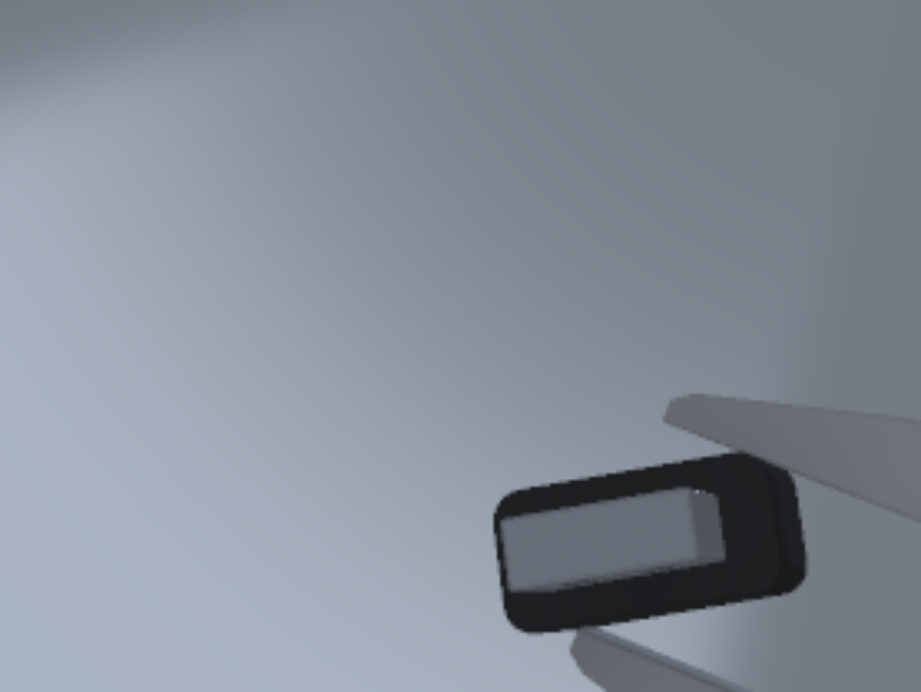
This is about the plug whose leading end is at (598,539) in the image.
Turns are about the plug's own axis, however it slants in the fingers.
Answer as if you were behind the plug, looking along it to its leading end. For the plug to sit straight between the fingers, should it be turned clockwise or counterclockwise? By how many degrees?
31° counterclockwise

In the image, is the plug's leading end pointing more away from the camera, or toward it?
Toward

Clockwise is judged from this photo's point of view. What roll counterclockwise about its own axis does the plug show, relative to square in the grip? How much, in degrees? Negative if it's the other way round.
31

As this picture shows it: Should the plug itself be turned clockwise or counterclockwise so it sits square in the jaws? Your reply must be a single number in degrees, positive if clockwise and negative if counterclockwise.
31
